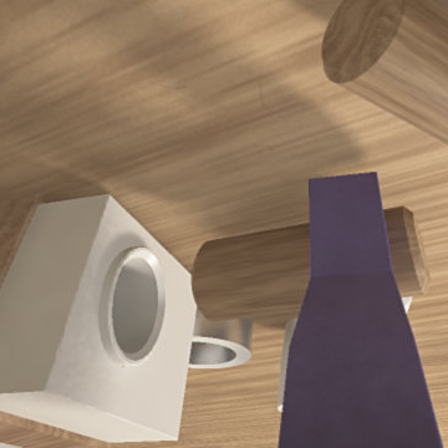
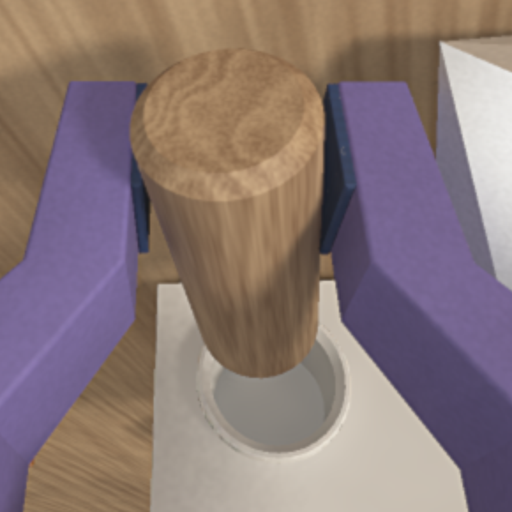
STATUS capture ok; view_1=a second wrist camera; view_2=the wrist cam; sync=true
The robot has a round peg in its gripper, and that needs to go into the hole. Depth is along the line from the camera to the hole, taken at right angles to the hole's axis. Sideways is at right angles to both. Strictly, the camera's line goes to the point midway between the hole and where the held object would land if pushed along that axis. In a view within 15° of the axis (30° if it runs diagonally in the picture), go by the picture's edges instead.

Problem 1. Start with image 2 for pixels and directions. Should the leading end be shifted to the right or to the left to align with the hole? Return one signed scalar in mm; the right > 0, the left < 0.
3.9

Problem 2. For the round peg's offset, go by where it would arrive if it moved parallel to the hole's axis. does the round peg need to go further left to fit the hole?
no

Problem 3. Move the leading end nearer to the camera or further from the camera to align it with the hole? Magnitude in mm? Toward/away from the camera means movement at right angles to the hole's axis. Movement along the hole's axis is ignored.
2.2 mm nearer

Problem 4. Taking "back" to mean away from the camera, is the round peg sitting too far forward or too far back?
too far back

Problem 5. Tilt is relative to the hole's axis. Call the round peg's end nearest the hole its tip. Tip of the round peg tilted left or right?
Right

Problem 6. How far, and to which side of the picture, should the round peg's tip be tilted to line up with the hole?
5° to the left

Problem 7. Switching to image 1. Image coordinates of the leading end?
x=206, y=280

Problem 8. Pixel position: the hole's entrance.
x=141, y=302

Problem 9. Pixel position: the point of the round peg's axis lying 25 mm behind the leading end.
x=288, y=268

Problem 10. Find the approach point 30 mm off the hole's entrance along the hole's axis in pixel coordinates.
x=237, y=293

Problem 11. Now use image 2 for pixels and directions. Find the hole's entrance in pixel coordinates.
x=272, y=375

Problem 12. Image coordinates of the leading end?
x=258, y=322

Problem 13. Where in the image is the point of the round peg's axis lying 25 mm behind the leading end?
x=248, y=259

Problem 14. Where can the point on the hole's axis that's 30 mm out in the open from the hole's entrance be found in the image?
x=281, y=319

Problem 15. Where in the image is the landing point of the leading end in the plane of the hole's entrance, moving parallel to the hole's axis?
x=255, y=361

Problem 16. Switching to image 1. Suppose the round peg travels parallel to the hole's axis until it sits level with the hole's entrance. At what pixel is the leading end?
x=138, y=287
